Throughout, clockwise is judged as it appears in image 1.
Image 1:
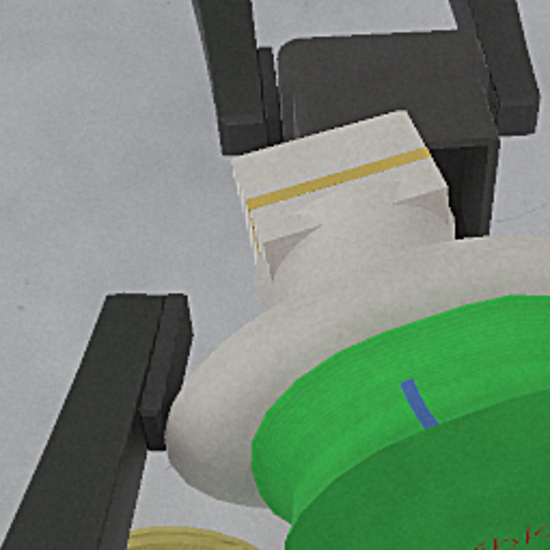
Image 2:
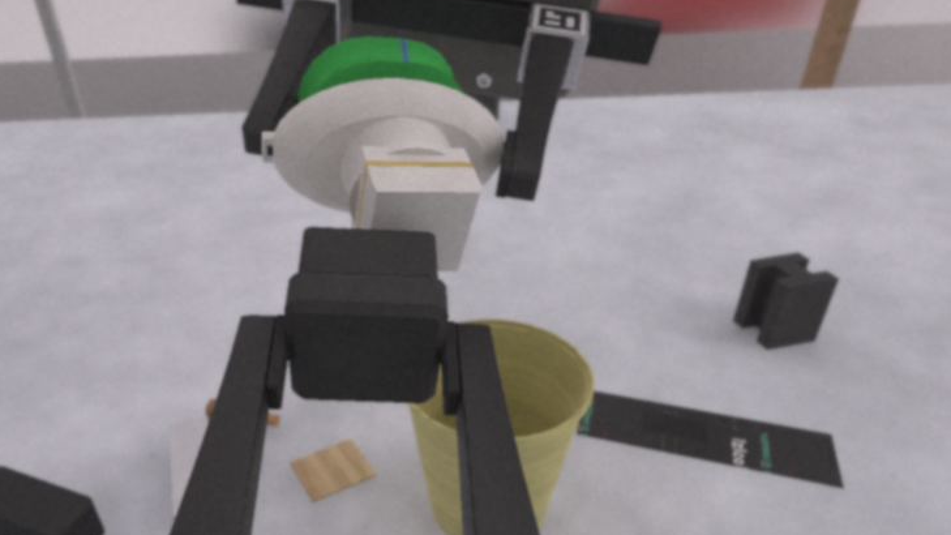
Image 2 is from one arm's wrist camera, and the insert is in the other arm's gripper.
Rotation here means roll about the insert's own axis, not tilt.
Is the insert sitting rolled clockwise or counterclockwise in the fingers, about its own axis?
counterclockwise

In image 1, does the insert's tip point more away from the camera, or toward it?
away
